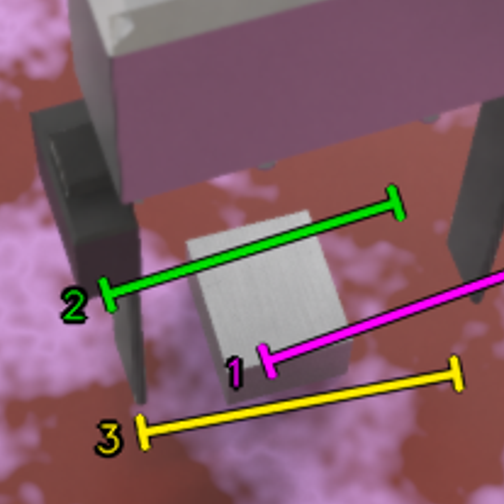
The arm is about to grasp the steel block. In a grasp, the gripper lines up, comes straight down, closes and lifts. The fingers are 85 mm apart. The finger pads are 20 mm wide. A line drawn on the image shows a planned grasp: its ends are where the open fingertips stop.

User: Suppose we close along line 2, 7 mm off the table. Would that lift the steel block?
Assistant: Yes
